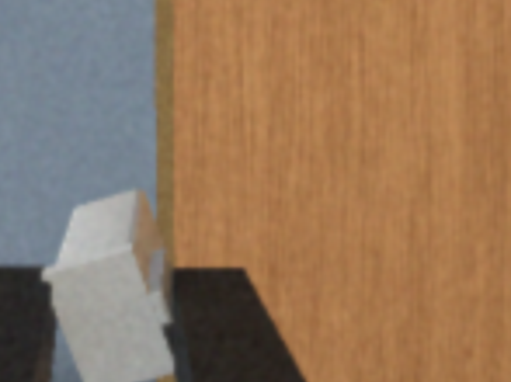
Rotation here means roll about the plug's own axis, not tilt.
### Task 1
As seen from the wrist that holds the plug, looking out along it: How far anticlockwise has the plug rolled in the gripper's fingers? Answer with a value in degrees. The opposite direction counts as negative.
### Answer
20
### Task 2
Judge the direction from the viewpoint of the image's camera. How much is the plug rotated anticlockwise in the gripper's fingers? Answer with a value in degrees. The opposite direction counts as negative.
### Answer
20
